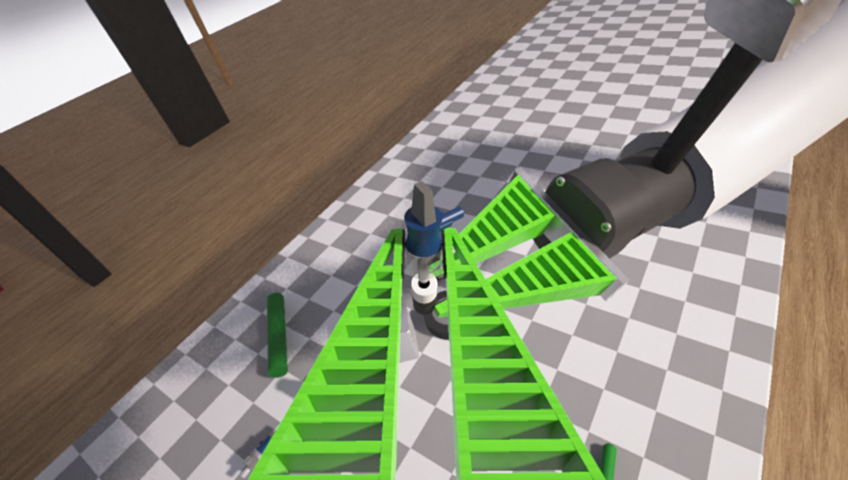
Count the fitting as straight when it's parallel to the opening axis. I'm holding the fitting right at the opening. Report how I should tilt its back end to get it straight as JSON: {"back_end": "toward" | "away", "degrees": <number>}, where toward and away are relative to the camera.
{"back_end": "toward", "degrees": 14.0}
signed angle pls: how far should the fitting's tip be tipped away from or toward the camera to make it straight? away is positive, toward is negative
+14.0°
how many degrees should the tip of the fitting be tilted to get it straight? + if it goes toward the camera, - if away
-14.0°
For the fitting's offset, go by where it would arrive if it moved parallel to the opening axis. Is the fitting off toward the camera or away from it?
toward
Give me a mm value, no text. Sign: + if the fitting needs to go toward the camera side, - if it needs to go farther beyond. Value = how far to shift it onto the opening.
-1.9
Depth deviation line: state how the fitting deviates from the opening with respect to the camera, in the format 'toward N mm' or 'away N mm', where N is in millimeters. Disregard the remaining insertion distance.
toward 1.9 mm
